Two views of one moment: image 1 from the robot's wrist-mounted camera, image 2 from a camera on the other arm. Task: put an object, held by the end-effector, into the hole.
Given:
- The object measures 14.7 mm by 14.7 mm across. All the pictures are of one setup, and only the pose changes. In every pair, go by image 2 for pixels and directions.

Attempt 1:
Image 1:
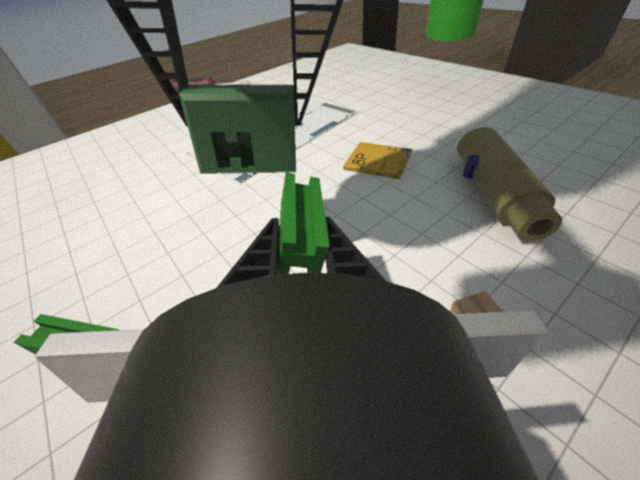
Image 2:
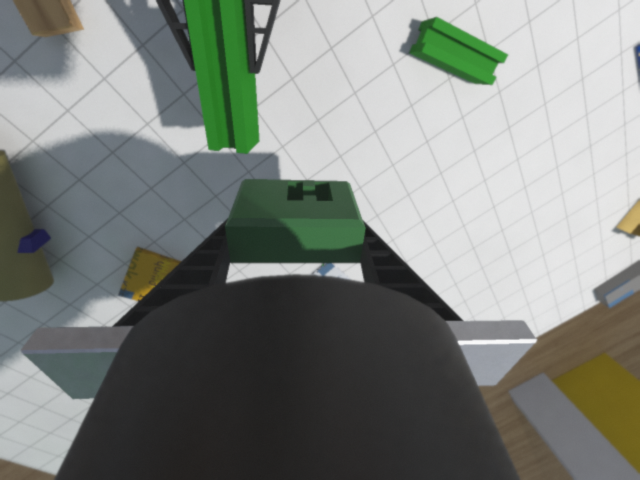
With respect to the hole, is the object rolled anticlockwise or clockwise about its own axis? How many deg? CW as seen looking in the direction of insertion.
clockwise, 11°
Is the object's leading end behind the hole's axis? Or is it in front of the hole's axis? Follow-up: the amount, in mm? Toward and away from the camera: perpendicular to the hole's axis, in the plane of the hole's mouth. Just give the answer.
behind, 15 mm
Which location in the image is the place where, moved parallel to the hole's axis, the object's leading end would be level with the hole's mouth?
(238, 175)

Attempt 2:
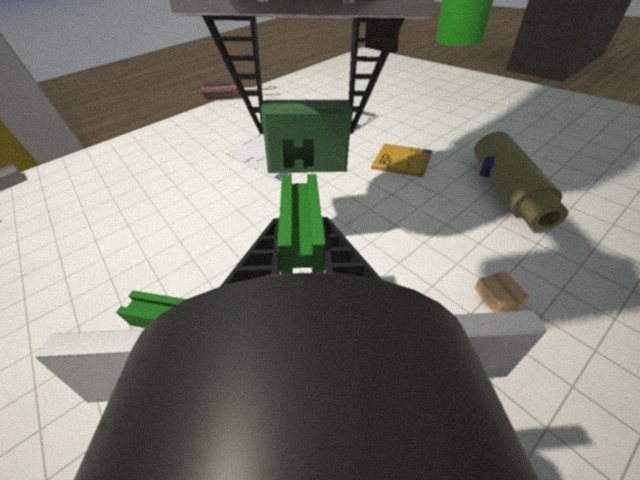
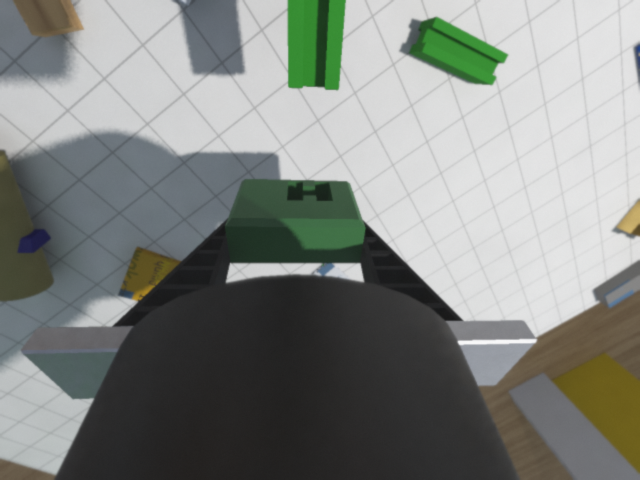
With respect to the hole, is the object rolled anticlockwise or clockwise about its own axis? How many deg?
0°
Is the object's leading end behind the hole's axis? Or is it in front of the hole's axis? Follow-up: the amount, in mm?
0 mm
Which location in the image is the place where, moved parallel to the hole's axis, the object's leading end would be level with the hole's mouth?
(309, 190)

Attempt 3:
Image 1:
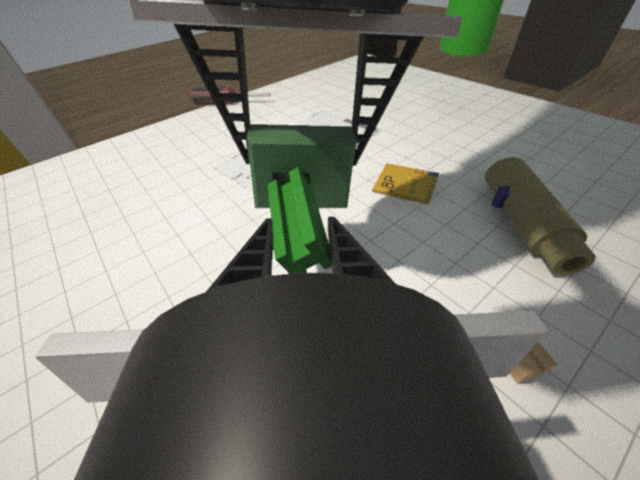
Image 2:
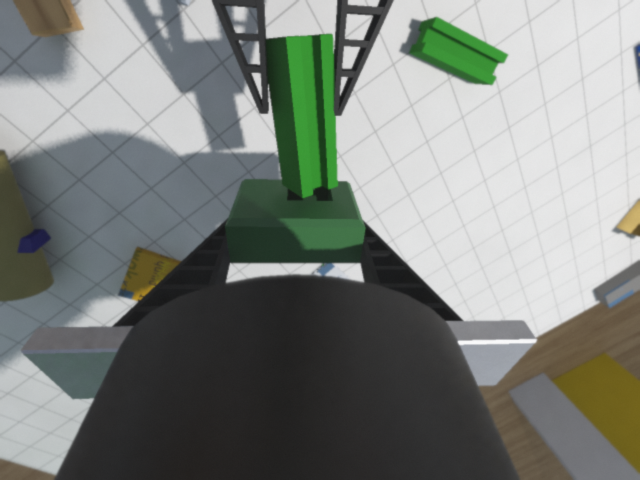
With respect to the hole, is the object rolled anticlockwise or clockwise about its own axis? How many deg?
anticlockwise, 30°
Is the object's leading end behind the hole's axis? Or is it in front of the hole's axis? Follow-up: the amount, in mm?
in front, 2 mm
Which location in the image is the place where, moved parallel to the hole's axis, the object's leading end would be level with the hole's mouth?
(309, 193)

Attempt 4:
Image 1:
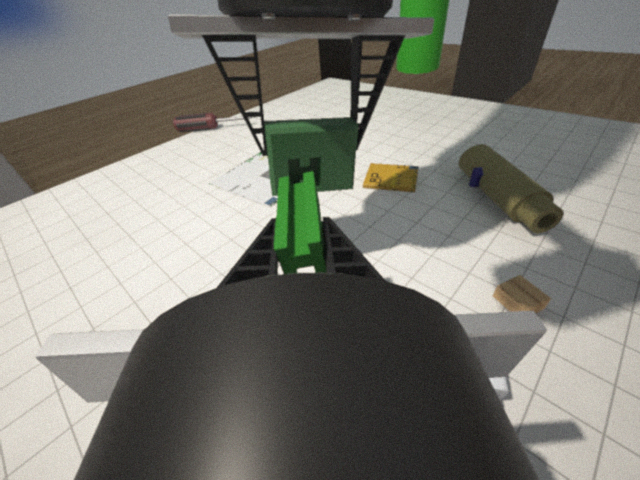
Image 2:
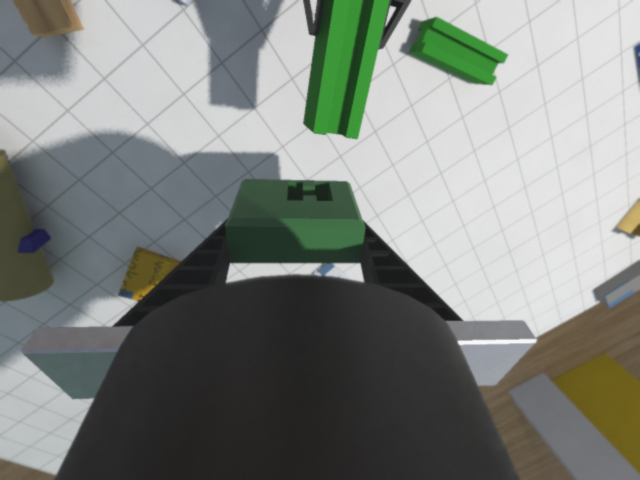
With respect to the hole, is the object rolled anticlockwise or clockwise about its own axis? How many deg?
anticlockwise, 11°
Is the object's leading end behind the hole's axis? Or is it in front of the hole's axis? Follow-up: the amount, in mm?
in front, 2 mm
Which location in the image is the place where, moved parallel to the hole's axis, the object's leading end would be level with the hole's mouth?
(325, 194)
